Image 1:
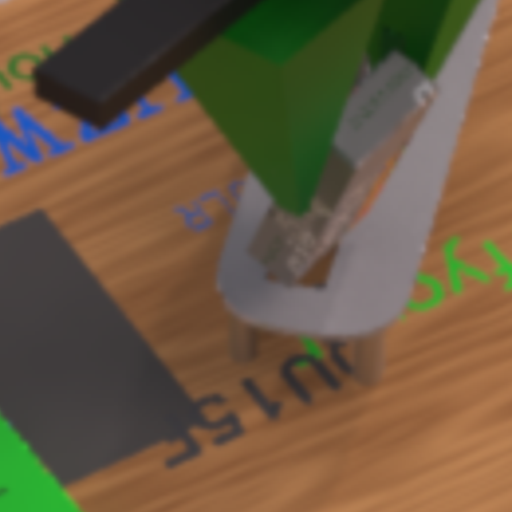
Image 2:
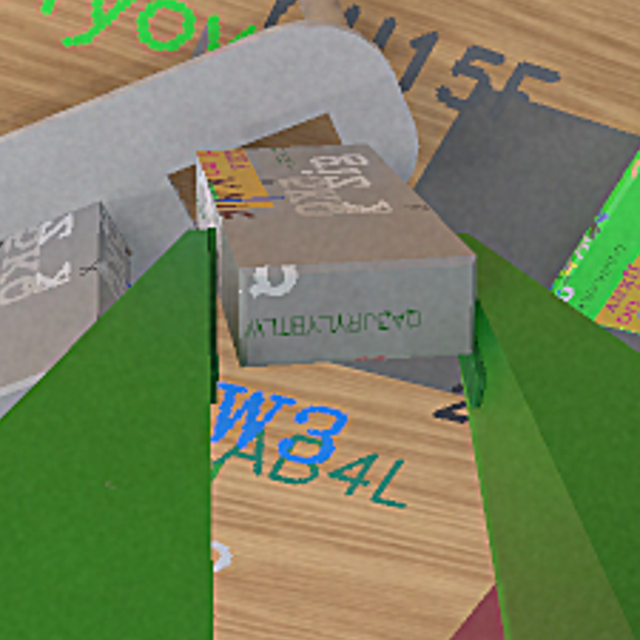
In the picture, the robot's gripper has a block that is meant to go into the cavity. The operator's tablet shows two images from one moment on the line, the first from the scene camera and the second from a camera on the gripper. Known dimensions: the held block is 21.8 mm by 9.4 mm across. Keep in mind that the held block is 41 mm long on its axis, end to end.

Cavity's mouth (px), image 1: [310, 236]
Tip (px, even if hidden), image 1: [307, 231]
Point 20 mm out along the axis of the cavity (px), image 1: [310, 150]
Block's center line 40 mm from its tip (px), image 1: [375, 110]
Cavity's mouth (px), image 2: [260, 172]
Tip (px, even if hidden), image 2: [281, 182]
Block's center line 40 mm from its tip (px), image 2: [357, 309]
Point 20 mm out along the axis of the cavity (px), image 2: [281, 279]
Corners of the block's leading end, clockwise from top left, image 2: [200, 154], [361, 147], [361, 209], [201, 217]
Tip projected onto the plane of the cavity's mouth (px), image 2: [278, 165]
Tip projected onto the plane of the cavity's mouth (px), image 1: [307, 246]
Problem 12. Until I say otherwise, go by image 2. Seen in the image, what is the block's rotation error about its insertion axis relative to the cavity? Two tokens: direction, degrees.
clockwise 24
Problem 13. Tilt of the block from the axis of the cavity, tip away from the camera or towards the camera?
Away
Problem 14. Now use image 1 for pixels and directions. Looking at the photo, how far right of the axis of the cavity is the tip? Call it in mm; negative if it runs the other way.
0
